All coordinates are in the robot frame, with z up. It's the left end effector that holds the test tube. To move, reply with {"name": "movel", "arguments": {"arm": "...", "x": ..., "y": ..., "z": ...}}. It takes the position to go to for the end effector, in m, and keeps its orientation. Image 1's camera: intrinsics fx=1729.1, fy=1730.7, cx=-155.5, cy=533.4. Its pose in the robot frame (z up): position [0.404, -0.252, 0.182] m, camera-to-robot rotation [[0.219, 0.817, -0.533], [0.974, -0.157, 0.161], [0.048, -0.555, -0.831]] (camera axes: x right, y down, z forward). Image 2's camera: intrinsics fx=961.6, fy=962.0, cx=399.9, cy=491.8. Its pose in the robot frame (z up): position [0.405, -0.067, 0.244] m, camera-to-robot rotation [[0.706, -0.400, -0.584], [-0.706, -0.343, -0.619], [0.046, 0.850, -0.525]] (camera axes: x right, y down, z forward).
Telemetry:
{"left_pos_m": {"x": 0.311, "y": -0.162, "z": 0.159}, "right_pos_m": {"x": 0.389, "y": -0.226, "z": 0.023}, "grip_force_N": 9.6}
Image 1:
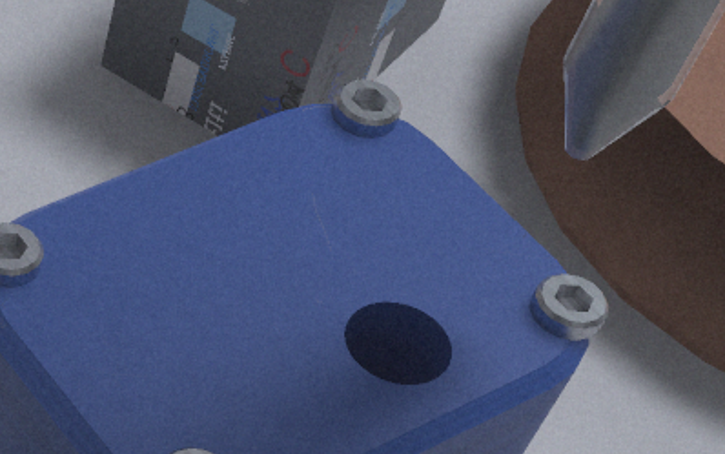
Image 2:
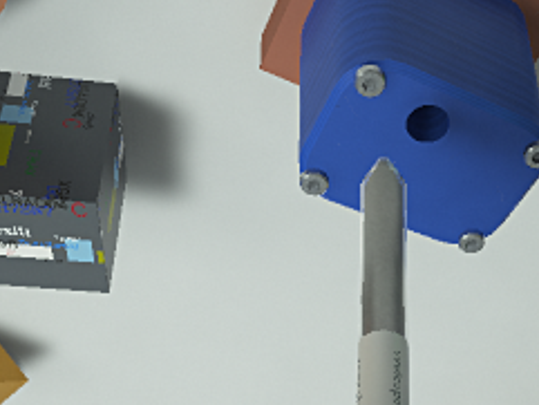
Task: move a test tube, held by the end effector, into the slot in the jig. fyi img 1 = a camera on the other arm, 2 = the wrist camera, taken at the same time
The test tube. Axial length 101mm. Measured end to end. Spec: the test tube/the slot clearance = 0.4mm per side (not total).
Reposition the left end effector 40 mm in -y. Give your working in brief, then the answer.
Now at {"x": 0.311, "y": -0.162, "z": 0.159}
Move by {"x": 0.000, "y": -0.040, "z": 0.000}
x: 0.311 + 0.000 = 0.311
y: -0.162 - 0.040 = -0.202
z: 0.159 + 0.000 = 0.159
=> {"name": "movel", "arguments": {"arm": "left", "x": 0.311, "y": -0.202, "z": 0.159}}
